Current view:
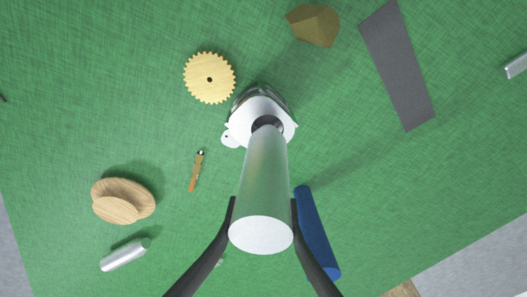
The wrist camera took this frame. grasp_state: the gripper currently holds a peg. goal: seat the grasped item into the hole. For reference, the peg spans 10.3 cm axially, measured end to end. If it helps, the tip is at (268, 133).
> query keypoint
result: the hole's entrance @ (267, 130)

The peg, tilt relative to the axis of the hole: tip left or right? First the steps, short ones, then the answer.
Tip at (268, 133)
50 mm back along its center line: (265, 168)
If it were straight, that would be at (271, 168)
The difference has a component of 6.1 px left
At about 1.42 px/mm, that's 6.1 / 1.42 = 4.3 mm
Its tail end leans asin(4.3 / 50) = 5° that way, so its tip points right
Answer: right

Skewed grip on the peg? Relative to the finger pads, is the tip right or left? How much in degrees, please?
0 degrees

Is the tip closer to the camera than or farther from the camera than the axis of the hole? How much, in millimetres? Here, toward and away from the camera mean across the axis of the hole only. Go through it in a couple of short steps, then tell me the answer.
Tip at (268, 133), hole at (267, 130)
Gap along the axis ≈ 10.8 mm
Pushed straight in, it lands at (267, 127)
Its miss has a component of 2.0 px closer to the camera
Scale that way ≈ 0.92 px/mm
Offset = 2.0 / 0.92 = 2.2 mm
Answer: closer, 2.2 mm
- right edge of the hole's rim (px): (284, 128)
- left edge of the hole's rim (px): (250, 131)
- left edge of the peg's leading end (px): (258, 134)
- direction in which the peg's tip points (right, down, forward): [0.06, -0.55, 0.83]
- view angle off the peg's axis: 29 degrees
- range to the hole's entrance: 19.4 cm
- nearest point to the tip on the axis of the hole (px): (267, 135)
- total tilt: 5 degrees
